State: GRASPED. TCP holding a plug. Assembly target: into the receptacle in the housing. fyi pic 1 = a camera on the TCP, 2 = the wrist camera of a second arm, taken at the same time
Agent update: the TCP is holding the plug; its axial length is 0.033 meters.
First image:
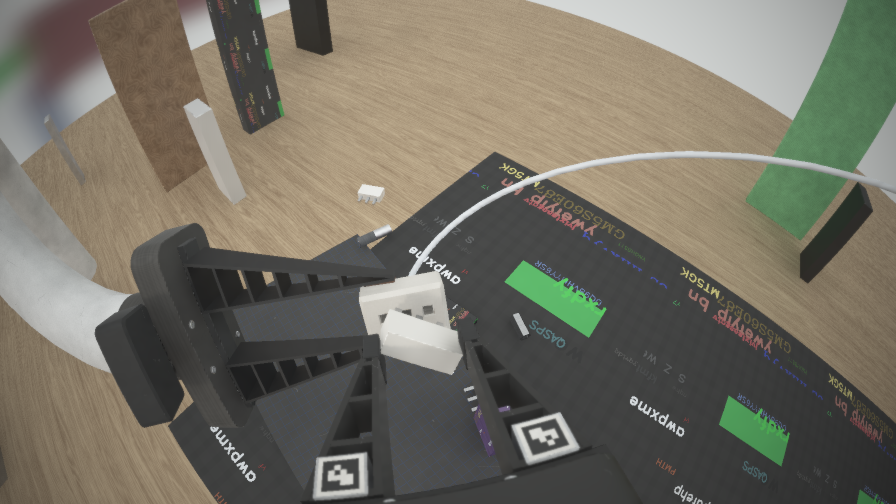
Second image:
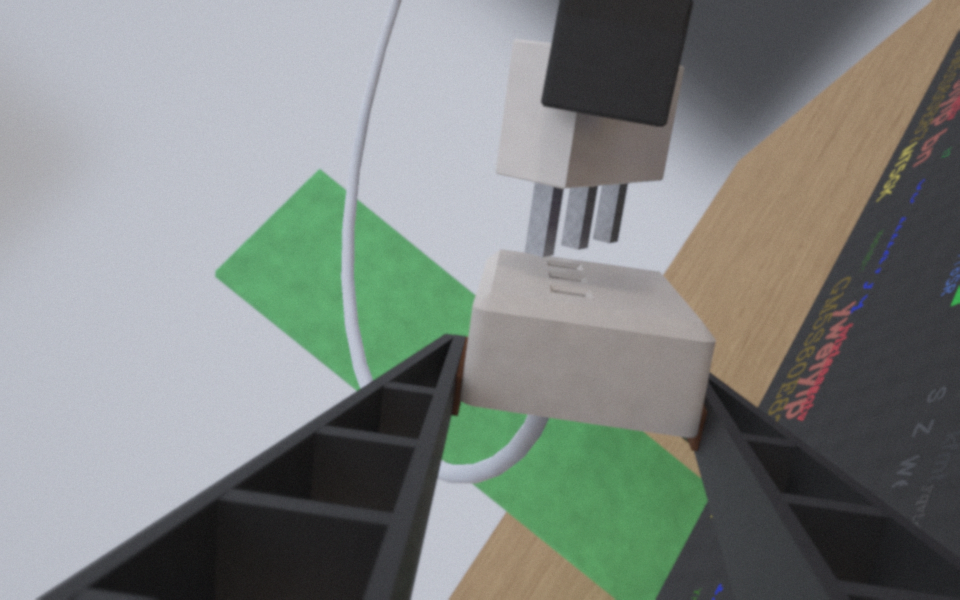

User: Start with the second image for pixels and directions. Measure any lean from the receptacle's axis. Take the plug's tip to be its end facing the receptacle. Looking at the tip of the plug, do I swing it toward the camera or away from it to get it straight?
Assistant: Toward
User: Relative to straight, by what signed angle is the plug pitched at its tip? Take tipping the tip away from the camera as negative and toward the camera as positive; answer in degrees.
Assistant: -3°
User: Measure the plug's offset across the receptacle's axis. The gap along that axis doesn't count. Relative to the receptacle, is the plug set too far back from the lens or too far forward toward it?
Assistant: Too far back from the lens, 5.9 mm.
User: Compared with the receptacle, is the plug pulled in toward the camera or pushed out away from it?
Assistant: Pushed out
